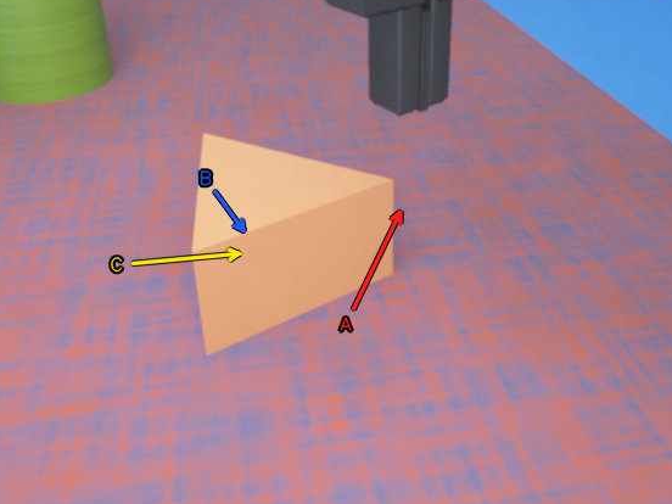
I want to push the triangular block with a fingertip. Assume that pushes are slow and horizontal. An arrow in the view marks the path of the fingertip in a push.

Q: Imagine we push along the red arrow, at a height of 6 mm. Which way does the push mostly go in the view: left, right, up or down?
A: up

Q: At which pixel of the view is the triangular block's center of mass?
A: [267, 231]

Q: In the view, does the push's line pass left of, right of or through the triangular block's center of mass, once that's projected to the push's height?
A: Right of it

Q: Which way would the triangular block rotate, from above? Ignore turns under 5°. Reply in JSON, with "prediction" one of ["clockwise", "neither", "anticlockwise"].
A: {"prediction": "anticlockwise"}
